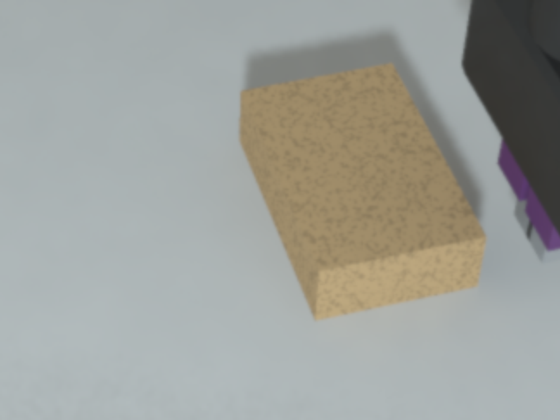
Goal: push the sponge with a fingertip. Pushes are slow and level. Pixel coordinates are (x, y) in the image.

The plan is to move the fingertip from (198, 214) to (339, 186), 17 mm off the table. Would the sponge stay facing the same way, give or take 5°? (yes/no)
yes
